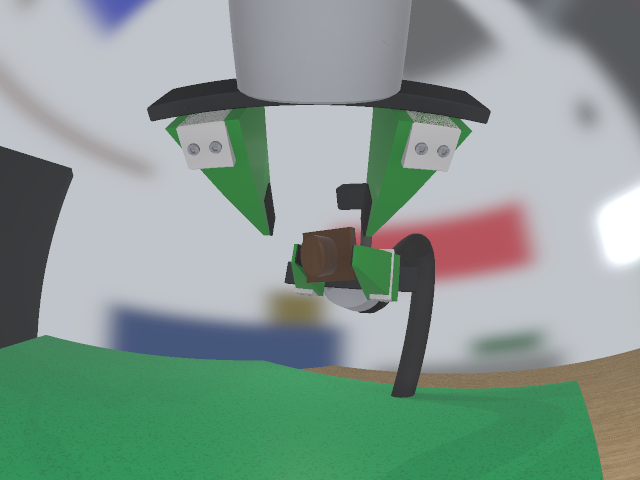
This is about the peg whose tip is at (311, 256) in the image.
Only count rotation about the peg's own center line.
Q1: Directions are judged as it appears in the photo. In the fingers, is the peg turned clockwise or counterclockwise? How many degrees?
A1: Counterclockwise, 7 degrees
